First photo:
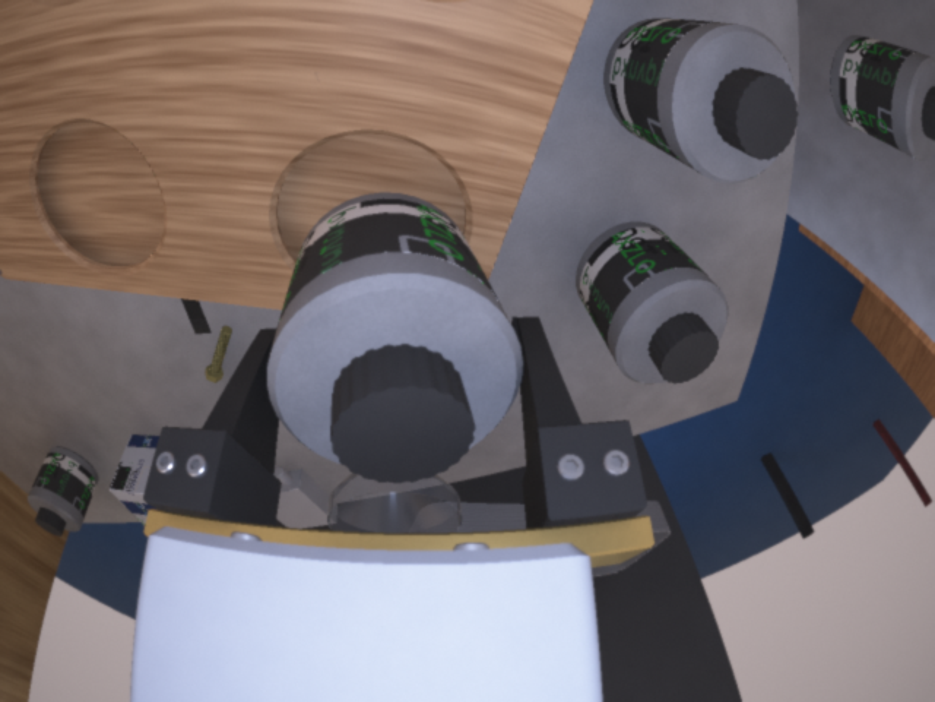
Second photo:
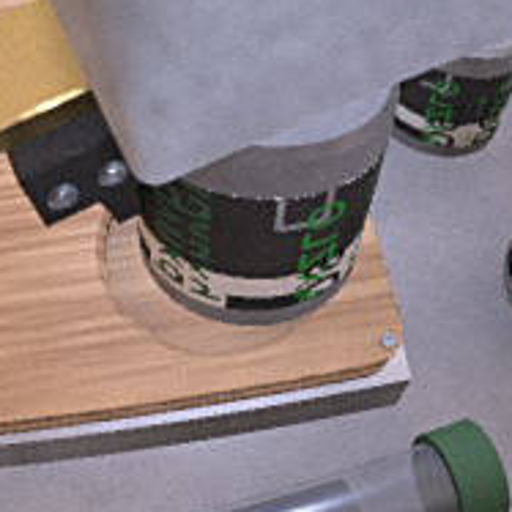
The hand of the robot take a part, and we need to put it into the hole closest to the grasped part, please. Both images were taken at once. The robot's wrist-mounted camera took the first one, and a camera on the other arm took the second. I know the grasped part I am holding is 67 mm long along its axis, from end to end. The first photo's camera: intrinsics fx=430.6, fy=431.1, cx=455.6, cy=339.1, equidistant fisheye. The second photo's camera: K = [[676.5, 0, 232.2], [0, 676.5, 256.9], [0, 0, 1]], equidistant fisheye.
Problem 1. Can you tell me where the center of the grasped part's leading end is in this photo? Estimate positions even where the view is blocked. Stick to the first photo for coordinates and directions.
x=384, y=275

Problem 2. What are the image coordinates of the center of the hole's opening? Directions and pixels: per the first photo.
x=369, y=227

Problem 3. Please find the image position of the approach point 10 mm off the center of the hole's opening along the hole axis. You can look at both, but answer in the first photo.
x=366, y=244

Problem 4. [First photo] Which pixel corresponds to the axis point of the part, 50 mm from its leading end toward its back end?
x=396, y=381

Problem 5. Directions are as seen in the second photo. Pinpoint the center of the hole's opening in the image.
x=216, y=241

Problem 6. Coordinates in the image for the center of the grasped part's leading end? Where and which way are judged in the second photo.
x=248, y=238

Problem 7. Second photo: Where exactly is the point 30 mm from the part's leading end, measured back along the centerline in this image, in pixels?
x=255, y=151

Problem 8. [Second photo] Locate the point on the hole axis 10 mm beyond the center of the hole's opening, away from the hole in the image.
x=216, y=224

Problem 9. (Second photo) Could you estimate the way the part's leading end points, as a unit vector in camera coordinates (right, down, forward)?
[-0.04, 0.62, 0.79]

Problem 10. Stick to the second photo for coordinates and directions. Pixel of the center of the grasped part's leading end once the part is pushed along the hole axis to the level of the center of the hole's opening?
x=246, y=262

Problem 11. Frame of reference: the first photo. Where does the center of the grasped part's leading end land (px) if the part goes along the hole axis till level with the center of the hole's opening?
x=386, y=249

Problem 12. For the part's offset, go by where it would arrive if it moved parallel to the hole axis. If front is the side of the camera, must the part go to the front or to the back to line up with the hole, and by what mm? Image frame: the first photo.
To the front, 8.0 mm.

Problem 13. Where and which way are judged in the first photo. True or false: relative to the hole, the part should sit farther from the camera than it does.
False

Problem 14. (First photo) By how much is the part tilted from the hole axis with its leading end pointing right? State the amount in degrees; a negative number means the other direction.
-4

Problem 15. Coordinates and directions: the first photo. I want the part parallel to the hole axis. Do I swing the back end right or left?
Left

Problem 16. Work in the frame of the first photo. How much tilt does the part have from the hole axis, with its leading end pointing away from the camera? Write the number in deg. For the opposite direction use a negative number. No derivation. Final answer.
12

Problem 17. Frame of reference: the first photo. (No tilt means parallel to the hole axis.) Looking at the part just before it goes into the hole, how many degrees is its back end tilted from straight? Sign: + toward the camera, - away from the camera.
+12°

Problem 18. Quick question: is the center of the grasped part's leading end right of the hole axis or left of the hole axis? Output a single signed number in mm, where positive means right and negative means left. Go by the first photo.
6.6

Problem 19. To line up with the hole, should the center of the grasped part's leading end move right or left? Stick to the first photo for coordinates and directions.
Left
